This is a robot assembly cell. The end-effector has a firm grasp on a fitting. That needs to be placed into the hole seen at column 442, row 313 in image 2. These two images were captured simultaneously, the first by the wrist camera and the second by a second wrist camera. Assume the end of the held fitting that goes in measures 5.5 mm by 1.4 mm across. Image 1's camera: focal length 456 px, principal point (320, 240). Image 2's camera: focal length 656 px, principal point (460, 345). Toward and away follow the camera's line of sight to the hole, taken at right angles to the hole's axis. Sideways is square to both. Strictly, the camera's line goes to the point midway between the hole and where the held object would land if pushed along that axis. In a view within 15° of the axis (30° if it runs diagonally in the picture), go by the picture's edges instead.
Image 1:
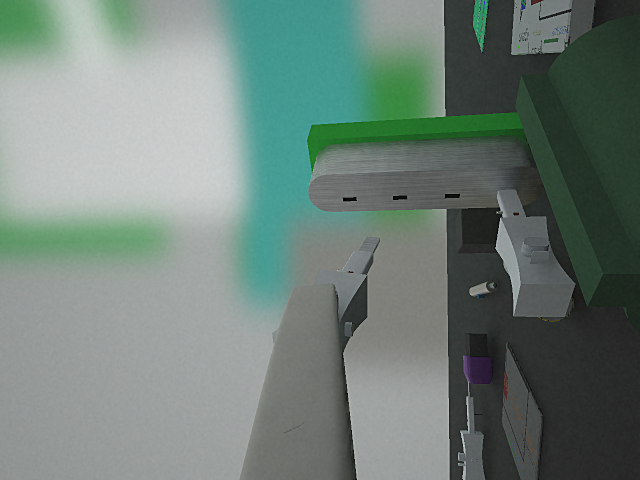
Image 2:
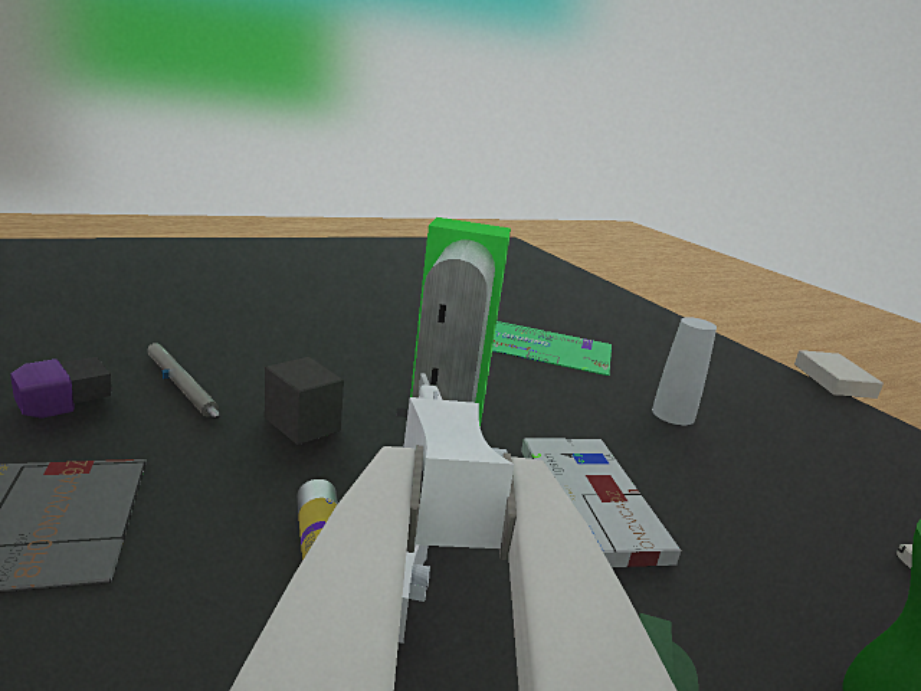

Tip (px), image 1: (373, 238)
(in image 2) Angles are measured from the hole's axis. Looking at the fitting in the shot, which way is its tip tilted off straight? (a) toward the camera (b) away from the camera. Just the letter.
b
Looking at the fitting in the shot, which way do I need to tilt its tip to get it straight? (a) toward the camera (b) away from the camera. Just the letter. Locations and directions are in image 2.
a
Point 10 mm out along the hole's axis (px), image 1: (348, 212)
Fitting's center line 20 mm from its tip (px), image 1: (361, 260)
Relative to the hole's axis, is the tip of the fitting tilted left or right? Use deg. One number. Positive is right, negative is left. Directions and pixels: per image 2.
-11
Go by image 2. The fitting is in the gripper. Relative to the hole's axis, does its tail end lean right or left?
Right
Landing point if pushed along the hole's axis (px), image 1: (375, 198)
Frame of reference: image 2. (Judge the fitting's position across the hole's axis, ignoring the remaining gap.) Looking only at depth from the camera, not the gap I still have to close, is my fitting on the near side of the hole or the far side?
It's on the far side.
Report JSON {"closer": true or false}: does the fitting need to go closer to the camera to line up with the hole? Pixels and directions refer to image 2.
{"closer": true}
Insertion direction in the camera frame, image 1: [0.12, -0.64, 0.76]
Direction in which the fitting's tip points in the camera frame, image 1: [0.33, -0.41, 0.85]
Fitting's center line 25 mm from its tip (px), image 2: (431, 409)
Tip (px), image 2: (421, 382)
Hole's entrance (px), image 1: (349, 199)
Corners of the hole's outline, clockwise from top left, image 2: (439, 303), (446, 305), (444, 323), (437, 322)
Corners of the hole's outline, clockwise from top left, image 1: (342, 197), (356, 197), (356, 201), (343, 201)
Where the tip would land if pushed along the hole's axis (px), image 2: (438, 346)
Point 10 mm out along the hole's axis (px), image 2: (436, 323)
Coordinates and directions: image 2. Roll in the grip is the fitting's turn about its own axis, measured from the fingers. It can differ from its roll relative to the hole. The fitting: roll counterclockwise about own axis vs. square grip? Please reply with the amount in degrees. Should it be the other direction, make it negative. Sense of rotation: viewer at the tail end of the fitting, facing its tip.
-2
